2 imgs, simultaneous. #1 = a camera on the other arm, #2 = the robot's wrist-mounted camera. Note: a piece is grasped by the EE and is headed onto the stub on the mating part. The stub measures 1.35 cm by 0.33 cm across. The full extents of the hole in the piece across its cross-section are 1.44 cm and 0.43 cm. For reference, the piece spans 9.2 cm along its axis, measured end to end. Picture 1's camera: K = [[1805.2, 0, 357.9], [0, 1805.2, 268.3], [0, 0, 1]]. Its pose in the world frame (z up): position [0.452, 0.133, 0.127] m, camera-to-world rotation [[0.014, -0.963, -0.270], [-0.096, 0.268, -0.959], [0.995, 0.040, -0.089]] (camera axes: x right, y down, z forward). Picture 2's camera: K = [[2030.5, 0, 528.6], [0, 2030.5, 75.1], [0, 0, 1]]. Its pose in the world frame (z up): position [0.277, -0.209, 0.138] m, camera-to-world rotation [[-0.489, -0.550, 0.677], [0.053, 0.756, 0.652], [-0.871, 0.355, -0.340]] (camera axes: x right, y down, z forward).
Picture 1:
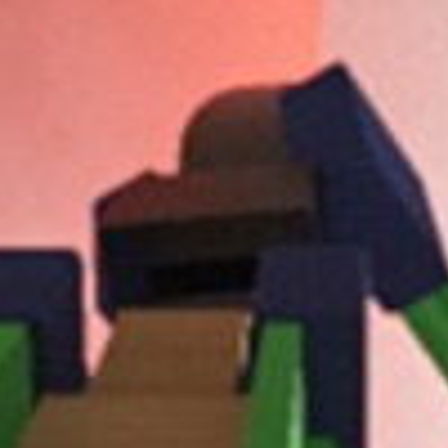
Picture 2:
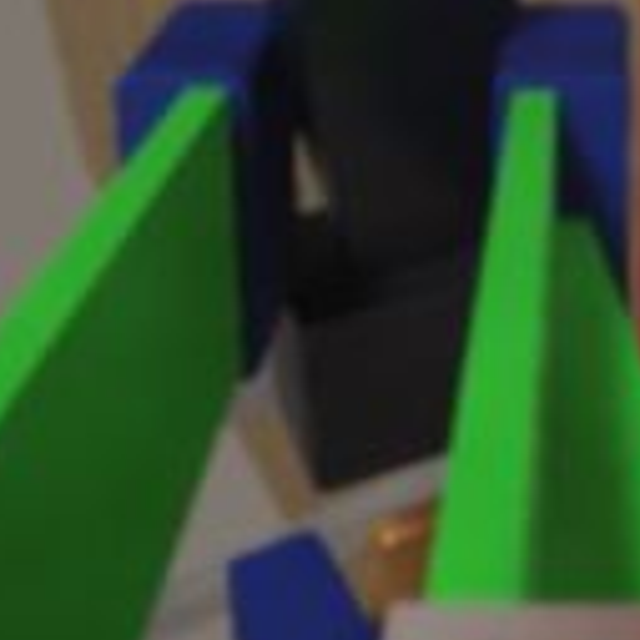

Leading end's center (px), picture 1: (211, 277)
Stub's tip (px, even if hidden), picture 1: (185, 324)
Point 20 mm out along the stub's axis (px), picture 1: (201, 272)
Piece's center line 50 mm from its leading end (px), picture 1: (251, 168)
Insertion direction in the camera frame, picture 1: [0.00, 0.27, -0.96]
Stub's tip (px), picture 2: (435, 505)
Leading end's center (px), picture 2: (416, 406)
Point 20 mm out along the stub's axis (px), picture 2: (436, 365)
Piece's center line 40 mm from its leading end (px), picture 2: (393, 76)
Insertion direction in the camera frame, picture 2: [-0.03, 0.79, 0.62]
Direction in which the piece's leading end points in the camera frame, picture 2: [0.01, 0.79, 0.61]
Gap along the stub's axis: 14.2 mm
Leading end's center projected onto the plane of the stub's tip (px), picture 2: (416, 503)
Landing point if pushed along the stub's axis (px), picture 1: (200, 314)
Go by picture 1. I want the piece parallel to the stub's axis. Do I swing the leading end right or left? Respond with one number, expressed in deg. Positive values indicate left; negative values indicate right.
-1
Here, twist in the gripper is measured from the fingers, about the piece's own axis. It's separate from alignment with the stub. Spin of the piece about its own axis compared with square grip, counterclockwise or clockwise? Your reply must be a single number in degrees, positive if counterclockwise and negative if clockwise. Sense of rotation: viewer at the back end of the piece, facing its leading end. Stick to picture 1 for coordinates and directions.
25
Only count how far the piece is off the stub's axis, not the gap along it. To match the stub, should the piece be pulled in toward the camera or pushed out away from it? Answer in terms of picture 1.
Pushed out
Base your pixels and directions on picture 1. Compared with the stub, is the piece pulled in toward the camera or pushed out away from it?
Pulled in
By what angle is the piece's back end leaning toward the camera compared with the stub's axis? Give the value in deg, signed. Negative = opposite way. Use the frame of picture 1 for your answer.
2
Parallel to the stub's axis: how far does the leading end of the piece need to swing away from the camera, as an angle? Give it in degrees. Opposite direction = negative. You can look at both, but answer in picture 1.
-2
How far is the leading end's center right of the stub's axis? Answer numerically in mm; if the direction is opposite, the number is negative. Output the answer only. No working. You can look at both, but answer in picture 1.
1.2
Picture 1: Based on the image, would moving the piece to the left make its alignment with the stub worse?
No
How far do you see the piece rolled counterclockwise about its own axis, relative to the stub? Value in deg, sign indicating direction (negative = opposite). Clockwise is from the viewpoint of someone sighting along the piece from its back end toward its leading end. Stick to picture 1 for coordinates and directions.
-6
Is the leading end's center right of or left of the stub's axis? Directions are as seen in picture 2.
Left
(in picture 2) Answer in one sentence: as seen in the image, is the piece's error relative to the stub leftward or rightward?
Its error is leftward.
